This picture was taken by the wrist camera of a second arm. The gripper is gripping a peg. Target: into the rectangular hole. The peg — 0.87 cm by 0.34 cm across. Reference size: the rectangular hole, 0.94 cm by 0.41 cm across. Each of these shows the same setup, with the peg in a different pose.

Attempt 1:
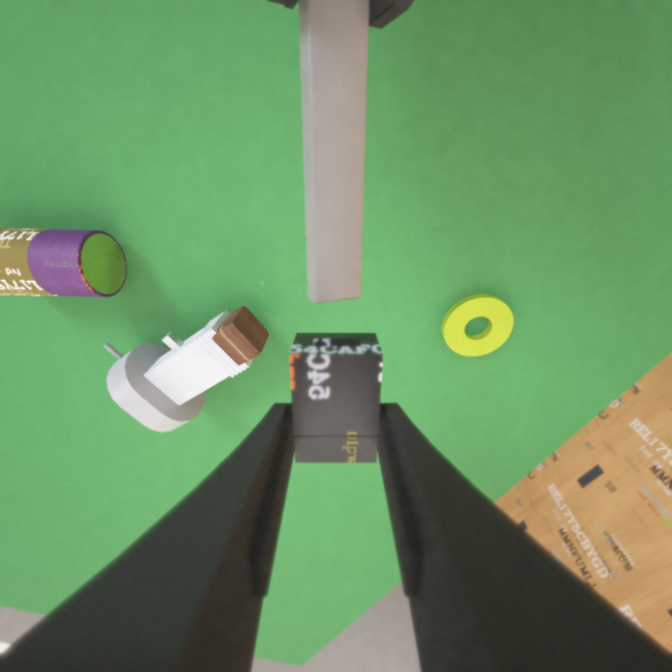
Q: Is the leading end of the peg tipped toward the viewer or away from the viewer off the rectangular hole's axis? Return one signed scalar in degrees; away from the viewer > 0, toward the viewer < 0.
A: 0

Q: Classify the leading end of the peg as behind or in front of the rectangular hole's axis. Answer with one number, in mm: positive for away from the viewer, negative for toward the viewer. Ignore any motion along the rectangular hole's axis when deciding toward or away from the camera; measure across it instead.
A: -2.6
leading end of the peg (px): (334, 299)
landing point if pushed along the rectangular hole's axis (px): (334, 348)

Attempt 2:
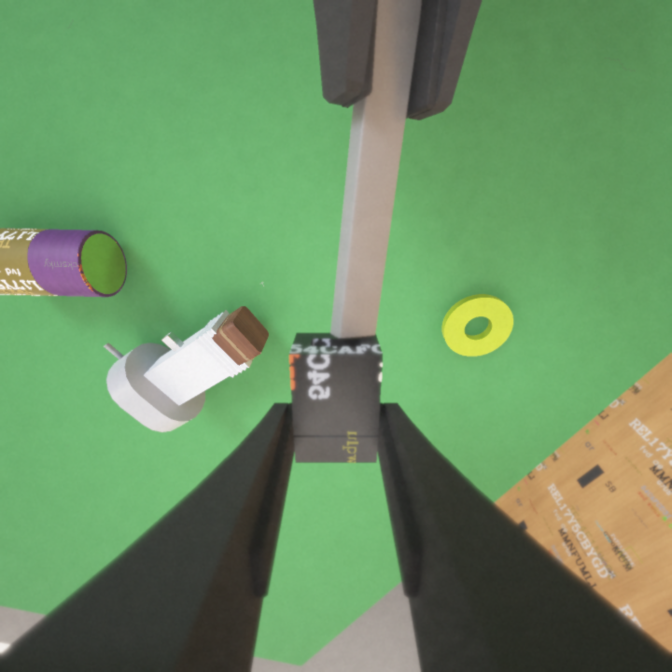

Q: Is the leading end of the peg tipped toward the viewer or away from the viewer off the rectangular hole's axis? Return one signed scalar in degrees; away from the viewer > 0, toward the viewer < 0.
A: -5

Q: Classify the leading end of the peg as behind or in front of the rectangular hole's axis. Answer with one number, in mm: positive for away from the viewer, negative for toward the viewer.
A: 2.2
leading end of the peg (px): (353, 335)
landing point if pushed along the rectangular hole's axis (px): (353, 338)

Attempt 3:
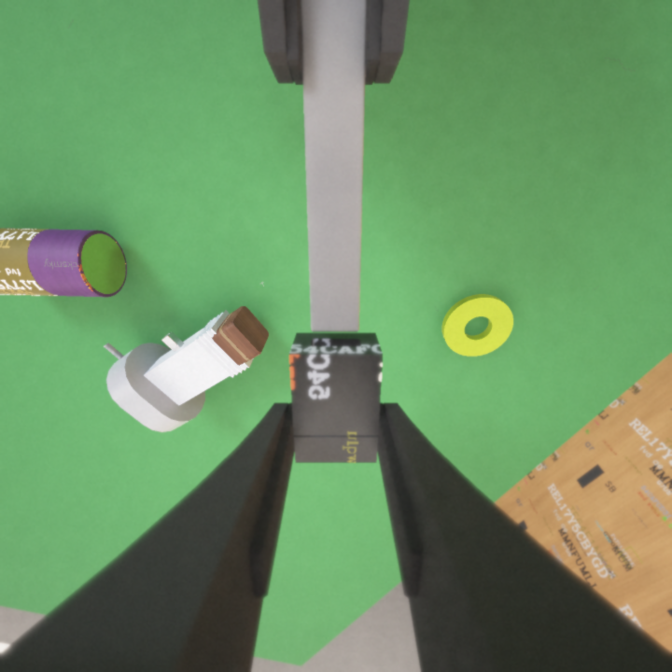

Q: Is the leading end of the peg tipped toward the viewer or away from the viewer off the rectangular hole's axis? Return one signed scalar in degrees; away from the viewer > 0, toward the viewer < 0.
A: 0

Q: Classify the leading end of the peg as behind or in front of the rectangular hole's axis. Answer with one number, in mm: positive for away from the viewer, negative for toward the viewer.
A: -0.1
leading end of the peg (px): (335, 329)
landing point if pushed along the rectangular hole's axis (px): (335, 343)
